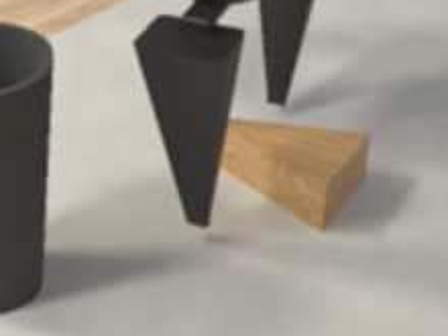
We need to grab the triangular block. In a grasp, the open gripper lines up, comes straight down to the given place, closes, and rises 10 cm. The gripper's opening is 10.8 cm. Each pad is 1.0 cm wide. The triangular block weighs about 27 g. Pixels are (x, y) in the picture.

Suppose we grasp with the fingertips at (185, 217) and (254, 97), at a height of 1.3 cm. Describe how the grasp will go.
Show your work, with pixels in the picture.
Way in: clear.
The fingers overlap it by 1.2 cm from their tips.
Width at the pads: 1.0 cm
Once gripped, the pads press on it about 20° from head-on.
Weight: about 27 g
Center of mass: (298, 166), 3.7 cm horizontally from the middle of where it's gripped
The pads can hold that.
Answer: It's held firmly, and lifts cleanly.
